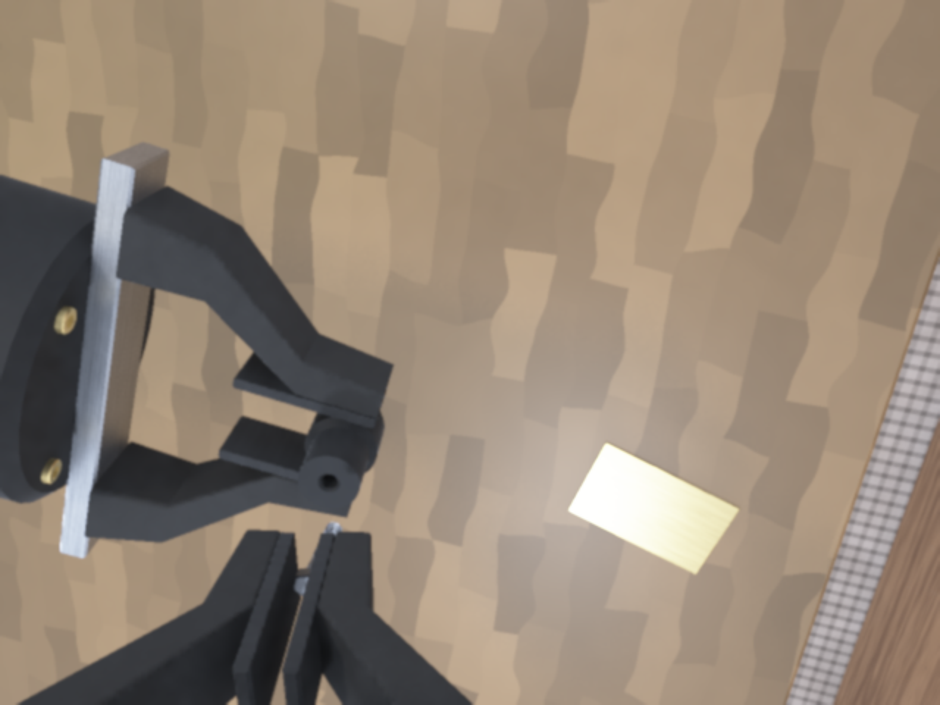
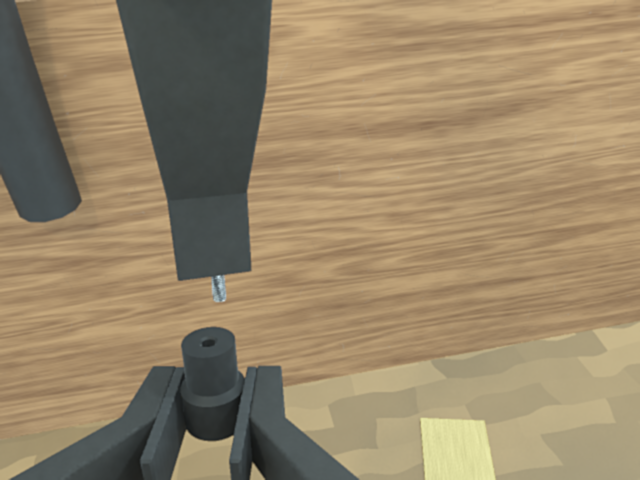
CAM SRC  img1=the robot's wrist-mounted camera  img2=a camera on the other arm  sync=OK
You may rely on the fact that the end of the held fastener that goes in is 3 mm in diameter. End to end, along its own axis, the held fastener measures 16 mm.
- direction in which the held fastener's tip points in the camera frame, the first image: [0.13, -0.42, 0.90]
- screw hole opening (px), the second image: (208, 341)
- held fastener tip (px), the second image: (219, 298)
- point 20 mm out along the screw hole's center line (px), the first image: (304, 550)
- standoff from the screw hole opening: 9.1 mm
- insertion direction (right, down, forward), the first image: [0.04, -0.42, 0.90]
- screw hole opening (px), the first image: (328, 482)
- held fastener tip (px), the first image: (334, 528)
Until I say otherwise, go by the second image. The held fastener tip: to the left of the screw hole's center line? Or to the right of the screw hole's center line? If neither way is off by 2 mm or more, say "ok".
right
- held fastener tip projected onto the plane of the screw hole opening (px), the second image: (223, 332)
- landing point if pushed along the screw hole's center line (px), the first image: (343, 498)
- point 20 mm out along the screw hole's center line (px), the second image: (199, 262)
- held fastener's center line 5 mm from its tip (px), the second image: (218, 280)
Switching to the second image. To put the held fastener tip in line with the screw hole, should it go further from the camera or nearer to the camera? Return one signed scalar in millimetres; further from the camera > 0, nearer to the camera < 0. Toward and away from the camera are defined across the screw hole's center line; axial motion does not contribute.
-2.9
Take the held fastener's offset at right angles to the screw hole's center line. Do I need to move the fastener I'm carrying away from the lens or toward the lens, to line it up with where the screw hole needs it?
I need to move it toward the lens.
